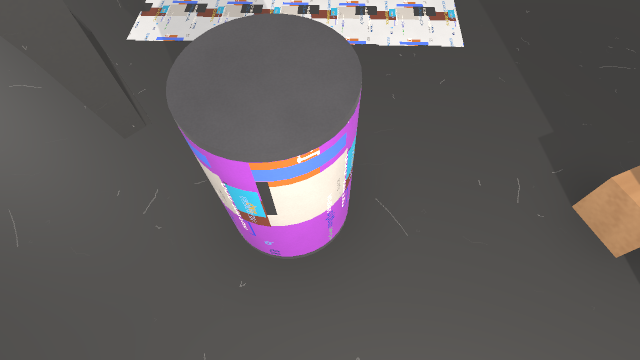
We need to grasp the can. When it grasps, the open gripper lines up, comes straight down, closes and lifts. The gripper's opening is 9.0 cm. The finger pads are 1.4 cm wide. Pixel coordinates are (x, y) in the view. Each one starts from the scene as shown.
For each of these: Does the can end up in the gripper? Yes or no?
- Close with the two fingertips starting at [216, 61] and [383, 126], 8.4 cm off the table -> Yes
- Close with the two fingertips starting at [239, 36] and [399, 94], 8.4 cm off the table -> No
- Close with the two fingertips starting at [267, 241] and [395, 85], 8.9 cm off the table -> No
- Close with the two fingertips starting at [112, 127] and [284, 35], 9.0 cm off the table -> No
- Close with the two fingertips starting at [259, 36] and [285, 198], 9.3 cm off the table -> Yes
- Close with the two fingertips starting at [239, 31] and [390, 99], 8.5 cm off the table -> No
